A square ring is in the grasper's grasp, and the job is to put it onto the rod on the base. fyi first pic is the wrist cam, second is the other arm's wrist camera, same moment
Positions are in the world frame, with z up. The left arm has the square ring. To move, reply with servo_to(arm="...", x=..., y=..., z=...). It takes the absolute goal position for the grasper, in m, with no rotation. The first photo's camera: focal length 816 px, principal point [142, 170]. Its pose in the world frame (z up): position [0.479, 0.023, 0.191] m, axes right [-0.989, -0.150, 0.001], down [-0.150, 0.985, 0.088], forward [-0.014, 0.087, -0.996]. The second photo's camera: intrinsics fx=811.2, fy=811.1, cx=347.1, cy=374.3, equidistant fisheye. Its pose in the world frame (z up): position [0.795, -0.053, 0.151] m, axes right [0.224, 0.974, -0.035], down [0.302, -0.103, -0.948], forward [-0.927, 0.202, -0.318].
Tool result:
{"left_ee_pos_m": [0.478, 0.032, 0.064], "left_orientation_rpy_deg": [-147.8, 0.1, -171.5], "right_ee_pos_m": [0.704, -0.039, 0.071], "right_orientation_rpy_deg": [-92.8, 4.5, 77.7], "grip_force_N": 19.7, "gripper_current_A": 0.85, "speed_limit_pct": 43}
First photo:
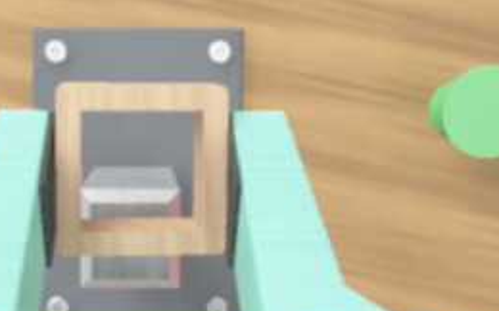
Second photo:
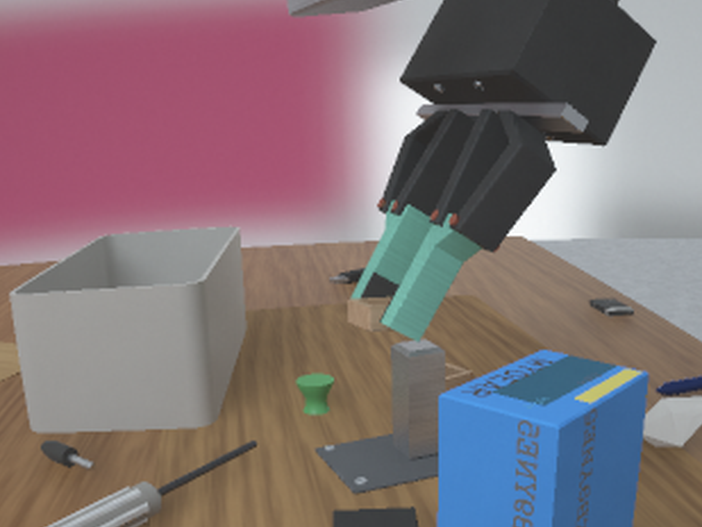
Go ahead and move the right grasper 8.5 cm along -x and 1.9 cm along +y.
servo_to(arm="right", x=0.619, y=-0.020, z=0.071)
